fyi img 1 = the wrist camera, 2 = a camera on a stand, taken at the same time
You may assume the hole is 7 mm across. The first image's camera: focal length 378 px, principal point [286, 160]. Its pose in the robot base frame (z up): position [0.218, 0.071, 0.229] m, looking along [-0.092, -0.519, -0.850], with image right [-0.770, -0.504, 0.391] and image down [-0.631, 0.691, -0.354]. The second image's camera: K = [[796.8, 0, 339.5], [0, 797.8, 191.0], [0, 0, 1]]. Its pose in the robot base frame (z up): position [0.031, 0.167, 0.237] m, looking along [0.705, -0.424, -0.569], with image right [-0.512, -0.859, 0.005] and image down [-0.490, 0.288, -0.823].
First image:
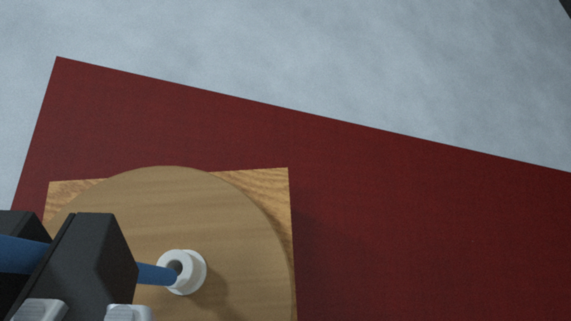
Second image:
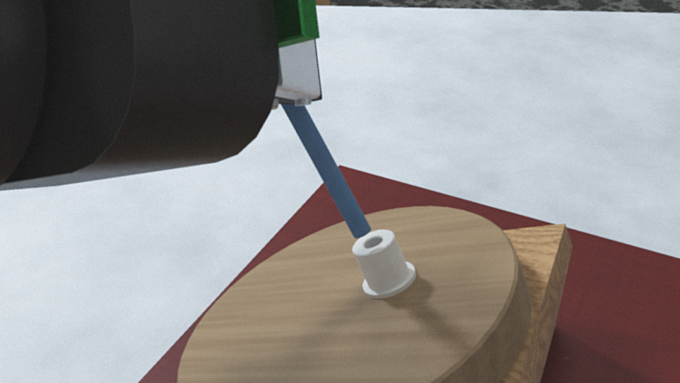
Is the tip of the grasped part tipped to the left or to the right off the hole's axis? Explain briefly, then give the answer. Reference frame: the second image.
Tip at [362, 232]
30 mm back along its center line: [322, 158]
If it were straight, that would be at [329, 156]
The difference has a component of 7.3 px to the left
At about 3.07 px/mm, that's 7.3 / 3.07 = 2.4 mm
Its tail end leans asin(2.4 / 30) = 5° that way, so its tip points to the right
=> Right
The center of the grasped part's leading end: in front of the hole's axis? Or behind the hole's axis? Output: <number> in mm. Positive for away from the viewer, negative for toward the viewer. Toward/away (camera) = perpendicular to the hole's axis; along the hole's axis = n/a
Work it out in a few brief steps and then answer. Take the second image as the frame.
The second image: tip at [362, 232], hole at [372, 241]
The first image: tip at [169, 277], hole at [174, 268]
Let g be the gap along the axis, d the offset away from the second image's camera, and s the offset to the right in the second image
s ≈ -2.0 mm
In the second image it looks 4.3 mm out along the axis: 0.89 g + 0.46 d = 4.3
In the first image it looks 0.6 mm out along the axis: 0.3 g + 0.77 d - 0.57 s = 0.6
Solving: g = 6.5 mm, d = -3.2 mm
=> -3.2
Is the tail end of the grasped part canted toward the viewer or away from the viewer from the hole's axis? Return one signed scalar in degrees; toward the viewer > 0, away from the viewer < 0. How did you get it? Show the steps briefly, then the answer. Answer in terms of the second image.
If it were straight, the grasped part would be seen about 63° from end-on
It's seen about 66° from end-on
Its tail end leans 66 - 63 = 3° away from the viewer, so its tip points toward the viewer
=> -3
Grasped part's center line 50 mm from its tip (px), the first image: [94, 266]
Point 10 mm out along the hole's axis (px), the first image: [166, 266]
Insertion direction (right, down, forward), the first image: [0.02, 0.36, 0.93]
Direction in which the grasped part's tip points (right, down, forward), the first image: [0.10, 0.35, 0.93]
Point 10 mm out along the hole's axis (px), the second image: [362, 217]
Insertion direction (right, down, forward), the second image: [0.37, 0.84, 0.39]
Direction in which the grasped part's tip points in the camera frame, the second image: [0.45, 0.82, 0.35]
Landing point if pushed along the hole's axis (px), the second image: [369, 248]
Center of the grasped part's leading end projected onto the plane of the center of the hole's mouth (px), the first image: [174, 278]
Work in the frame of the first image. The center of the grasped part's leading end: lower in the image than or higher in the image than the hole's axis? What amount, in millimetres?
Lower, 3.7 mm
